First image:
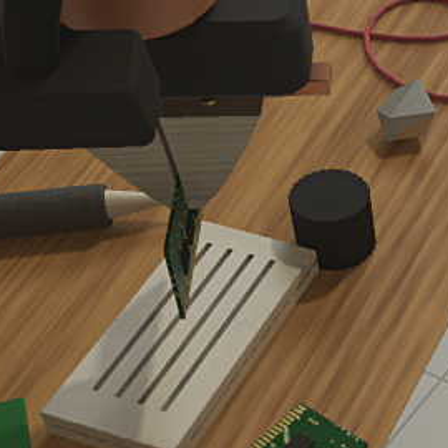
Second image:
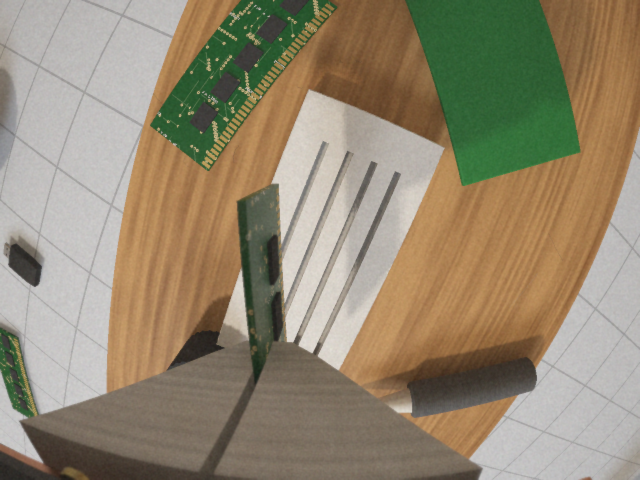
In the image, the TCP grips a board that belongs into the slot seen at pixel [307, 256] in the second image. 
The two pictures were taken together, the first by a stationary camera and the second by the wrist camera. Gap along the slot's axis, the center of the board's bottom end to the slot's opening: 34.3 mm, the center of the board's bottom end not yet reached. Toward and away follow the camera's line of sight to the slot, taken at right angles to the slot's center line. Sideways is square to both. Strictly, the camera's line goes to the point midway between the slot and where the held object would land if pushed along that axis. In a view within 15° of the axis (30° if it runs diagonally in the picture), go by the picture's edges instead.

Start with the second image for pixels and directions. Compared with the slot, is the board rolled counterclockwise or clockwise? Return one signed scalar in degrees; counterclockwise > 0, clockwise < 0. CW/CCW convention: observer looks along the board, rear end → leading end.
23
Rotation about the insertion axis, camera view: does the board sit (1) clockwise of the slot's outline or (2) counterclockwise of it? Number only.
2
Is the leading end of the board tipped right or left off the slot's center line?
right
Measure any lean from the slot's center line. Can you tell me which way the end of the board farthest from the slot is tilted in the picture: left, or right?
Left
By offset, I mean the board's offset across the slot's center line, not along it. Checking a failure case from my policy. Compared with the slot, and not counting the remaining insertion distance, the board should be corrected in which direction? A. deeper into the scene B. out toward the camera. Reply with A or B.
B
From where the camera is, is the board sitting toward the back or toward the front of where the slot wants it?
back
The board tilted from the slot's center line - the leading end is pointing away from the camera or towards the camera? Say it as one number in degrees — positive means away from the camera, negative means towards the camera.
0
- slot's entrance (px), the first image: (198, 325)
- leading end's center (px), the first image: (197, 236)
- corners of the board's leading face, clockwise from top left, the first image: (206, 165), (211, 165), (186, 315), (181, 315)
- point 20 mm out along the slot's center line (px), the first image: (187, 286)
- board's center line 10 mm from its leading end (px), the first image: (192, 215)
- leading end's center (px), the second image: (283, 326)
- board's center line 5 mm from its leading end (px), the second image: (280, 335)
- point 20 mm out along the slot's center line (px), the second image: (302, 276)
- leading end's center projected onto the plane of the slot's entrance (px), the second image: (295, 281)
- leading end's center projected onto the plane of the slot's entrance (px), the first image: (214, 306)
